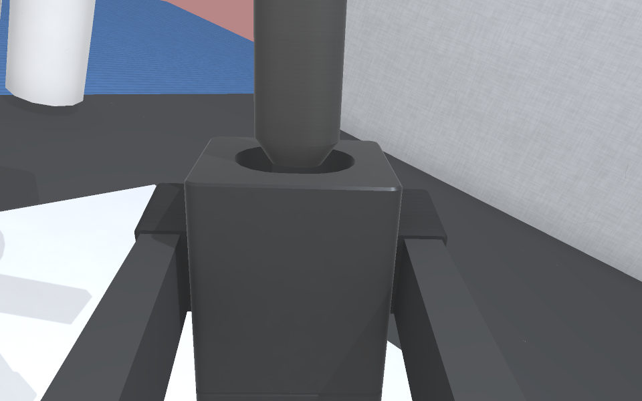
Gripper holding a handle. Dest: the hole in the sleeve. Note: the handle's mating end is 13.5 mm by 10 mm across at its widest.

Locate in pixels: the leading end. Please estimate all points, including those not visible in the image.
(296, 161)
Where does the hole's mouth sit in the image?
(295, 158)
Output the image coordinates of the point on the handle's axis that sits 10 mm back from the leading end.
(297, 99)
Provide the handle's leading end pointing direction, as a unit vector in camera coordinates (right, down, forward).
[-0.04, 0.93, 0.36]
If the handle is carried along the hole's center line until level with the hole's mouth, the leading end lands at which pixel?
(296, 162)
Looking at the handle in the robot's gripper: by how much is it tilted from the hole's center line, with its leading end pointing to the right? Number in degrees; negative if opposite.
0
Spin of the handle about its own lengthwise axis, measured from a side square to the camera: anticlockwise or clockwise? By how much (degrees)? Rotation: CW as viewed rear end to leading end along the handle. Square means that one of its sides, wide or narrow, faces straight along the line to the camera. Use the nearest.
11° clockwise
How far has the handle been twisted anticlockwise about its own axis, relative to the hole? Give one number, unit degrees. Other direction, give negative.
-11
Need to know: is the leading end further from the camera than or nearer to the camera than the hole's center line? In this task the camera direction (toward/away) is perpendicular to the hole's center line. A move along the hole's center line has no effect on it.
Nearer
